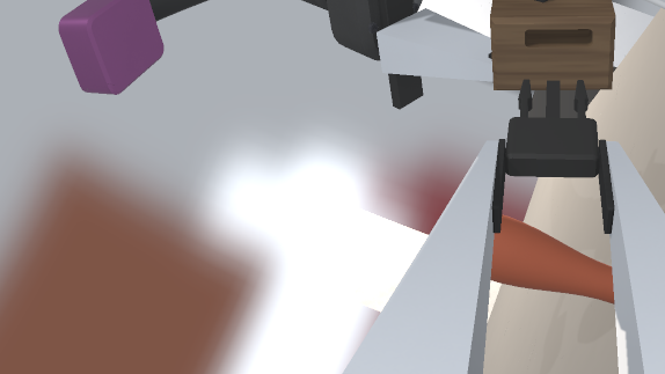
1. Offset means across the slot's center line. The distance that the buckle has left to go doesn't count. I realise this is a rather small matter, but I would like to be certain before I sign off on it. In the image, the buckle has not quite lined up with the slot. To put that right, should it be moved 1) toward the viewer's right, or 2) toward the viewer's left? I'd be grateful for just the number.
1
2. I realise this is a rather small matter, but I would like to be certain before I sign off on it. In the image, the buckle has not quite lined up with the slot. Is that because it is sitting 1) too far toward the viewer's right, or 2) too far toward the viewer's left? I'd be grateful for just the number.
2
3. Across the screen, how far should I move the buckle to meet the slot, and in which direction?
2 mm to the right
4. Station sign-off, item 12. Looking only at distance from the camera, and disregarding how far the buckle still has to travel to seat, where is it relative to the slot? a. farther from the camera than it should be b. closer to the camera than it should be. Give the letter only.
a
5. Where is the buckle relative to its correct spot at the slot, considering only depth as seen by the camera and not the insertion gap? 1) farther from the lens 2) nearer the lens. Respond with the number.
1
